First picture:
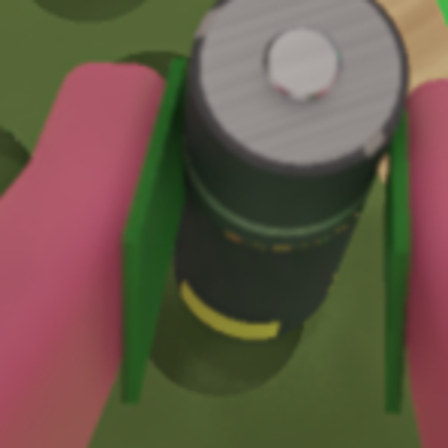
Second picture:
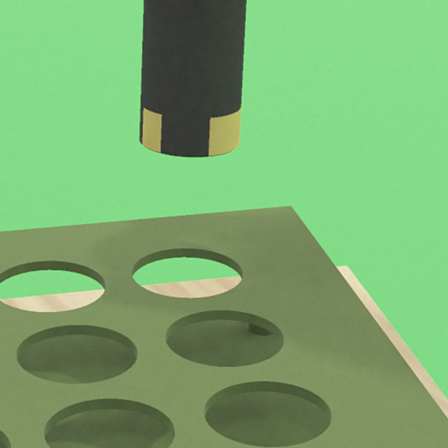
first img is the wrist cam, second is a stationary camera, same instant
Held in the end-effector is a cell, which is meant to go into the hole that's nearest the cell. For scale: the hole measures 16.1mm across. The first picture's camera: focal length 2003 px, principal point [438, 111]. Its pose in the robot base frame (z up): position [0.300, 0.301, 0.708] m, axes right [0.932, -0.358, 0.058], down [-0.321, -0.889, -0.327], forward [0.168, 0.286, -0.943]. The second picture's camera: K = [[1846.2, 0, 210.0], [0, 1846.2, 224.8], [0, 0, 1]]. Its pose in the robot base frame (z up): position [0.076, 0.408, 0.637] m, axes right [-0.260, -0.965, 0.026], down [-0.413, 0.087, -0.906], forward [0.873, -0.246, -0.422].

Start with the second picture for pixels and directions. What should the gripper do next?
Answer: Tilt the cell's back end 5° nearer to the camera, pivoting on its tip. Move the cell 0.4 cm nearer to the camera. Then push it straight in.
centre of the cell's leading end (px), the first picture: [254, 259]
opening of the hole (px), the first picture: [221, 313]
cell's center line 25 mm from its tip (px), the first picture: [274, 178]
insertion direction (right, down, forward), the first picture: [-0.06, 0.33, 0.94]
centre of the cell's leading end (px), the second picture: [189, 143]
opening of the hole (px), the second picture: [187, 272]
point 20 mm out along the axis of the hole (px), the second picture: [190, 144]
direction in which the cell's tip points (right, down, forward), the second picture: [-0.04, 0.94, 0.34]
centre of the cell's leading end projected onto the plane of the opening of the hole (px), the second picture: [186, 260]
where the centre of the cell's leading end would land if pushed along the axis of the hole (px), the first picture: [260, 308]
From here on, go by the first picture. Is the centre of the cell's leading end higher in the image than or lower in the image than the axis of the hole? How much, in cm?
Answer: higher, 0.1 cm
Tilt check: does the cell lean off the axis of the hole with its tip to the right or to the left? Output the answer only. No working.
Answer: left
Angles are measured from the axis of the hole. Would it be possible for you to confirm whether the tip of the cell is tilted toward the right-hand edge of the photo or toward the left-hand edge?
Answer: It is tilted toward the left-hand edge.
